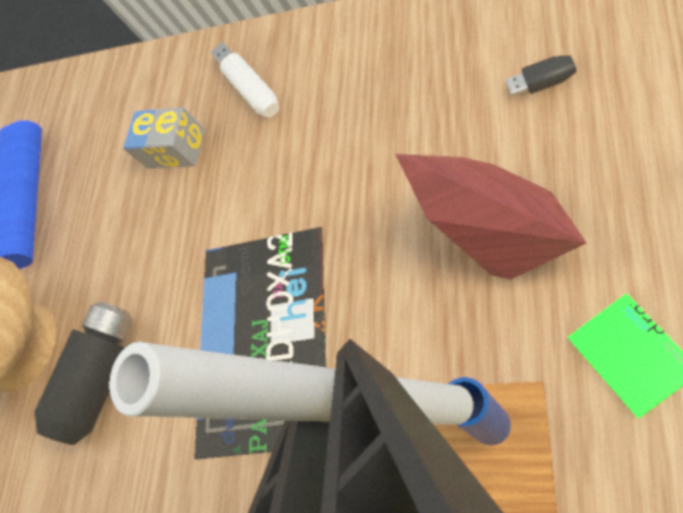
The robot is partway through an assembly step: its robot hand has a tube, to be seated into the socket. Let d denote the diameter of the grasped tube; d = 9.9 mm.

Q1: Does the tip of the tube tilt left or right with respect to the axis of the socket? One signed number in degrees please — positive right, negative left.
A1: +12.7
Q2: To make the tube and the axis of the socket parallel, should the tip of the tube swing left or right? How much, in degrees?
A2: Left, 12.7°
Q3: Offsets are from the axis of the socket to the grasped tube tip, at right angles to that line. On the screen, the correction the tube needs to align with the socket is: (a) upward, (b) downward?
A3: (a) upward
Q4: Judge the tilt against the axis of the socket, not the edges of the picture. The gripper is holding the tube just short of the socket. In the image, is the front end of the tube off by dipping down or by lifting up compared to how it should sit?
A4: up
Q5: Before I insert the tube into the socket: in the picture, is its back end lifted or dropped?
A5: Dropped
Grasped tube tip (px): (454, 404)
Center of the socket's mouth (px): (464, 401)
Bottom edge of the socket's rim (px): (465, 421)
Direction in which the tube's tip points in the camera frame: [0.55, 0.26, 0.80]
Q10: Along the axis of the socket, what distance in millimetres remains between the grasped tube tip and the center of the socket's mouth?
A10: Can't tell exactly from nearly end-on: probably 0 to 10 mm. A side view would help.
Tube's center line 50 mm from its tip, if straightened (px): (401, 360)
